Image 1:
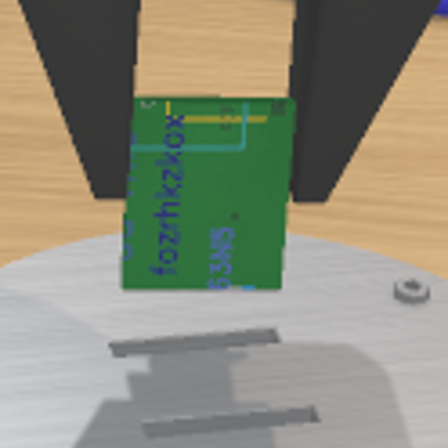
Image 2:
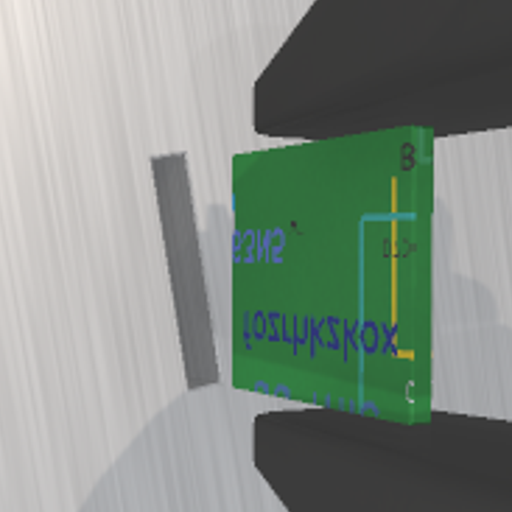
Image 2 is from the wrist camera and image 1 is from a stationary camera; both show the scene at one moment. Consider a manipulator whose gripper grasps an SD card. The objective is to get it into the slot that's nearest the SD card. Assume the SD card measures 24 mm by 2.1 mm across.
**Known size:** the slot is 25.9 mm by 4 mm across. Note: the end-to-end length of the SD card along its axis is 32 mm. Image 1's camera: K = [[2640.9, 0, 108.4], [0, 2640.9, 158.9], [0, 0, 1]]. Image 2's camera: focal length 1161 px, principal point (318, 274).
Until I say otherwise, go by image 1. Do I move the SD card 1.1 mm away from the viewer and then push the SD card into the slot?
Not yet. Twist the SD card 10° anticlockwise, as seen from its back end. Then make that move, and slide it straight in.

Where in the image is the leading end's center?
(200, 287)

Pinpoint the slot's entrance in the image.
(195, 341)

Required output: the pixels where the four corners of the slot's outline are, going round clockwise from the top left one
(109, 341), (273, 327), (280, 341), (115, 356)

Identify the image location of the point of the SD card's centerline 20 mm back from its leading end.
(207, 171)

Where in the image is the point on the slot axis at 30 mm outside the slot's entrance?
(208, 171)

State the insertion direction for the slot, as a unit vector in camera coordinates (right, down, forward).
[-0.05, 0.87, 0.50]

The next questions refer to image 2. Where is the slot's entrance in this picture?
(187, 272)

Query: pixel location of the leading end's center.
(240, 271)

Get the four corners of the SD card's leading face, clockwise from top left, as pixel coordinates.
(231, 155), (250, 156), (248, 386), (230, 387)

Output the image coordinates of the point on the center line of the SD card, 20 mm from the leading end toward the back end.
(343, 273)

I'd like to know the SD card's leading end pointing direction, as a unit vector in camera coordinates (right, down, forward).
[-0.52, -0.01, 0.86]

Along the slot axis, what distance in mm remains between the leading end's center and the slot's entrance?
10.6 mm

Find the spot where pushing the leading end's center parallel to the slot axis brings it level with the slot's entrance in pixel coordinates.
(196, 271)

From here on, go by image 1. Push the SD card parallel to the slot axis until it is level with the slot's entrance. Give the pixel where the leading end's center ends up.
(196, 345)

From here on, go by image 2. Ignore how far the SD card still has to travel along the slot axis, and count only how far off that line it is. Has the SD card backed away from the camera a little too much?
Yes
